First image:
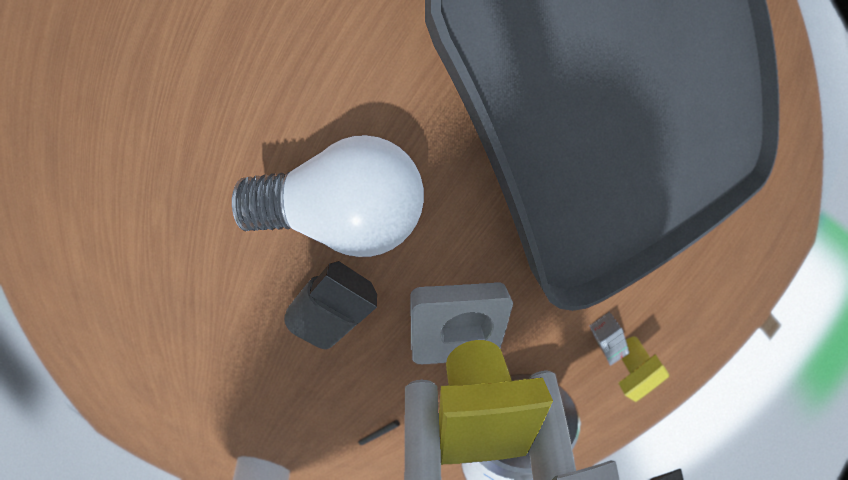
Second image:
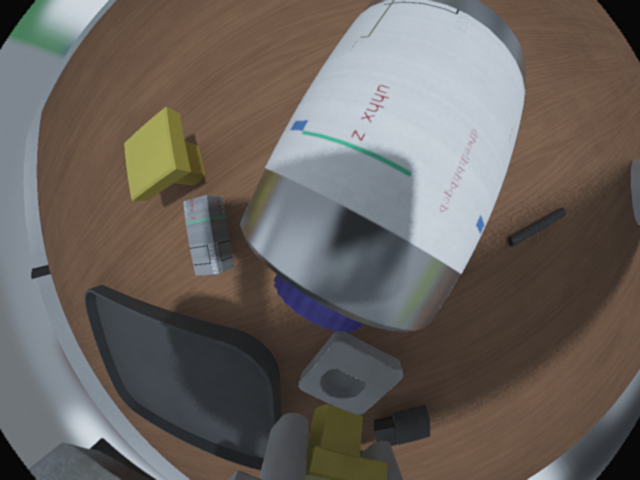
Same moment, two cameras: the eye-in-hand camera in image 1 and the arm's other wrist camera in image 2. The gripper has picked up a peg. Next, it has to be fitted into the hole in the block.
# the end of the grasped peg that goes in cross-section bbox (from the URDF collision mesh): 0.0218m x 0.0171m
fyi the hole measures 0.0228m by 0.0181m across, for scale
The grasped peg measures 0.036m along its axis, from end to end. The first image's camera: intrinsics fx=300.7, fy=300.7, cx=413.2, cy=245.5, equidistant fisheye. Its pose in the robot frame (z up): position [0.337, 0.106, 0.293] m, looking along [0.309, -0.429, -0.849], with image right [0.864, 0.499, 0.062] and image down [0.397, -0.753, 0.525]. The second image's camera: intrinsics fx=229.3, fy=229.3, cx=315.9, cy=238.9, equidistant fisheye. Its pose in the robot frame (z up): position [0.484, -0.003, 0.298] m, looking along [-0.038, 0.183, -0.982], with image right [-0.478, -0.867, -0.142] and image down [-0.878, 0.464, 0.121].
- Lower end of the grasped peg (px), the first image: (474, 361)
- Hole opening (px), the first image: (467, 331)
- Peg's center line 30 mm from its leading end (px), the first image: (489, 425)
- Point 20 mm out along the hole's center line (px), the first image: (476, 369)
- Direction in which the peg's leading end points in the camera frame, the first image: [0.00, -0.37, 0.93]
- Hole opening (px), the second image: (342, 384)
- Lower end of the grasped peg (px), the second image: (338, 415)
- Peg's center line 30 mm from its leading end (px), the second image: (328, 474)
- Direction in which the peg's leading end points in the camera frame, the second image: [0.18, -0.30, 0.94]
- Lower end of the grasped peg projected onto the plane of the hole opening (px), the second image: (340, 389)
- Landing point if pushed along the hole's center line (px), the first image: (465, 326)
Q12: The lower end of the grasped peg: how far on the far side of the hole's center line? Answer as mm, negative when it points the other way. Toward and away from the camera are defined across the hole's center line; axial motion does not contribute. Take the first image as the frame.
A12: -3.7
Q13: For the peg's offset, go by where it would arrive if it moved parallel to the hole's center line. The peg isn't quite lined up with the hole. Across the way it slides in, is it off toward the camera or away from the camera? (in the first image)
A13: toward
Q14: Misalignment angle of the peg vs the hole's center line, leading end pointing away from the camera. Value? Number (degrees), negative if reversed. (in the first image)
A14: 11
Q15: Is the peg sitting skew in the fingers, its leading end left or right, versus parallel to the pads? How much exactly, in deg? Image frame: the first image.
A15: 0°
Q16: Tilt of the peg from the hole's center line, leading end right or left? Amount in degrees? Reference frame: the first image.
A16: Right, 1°
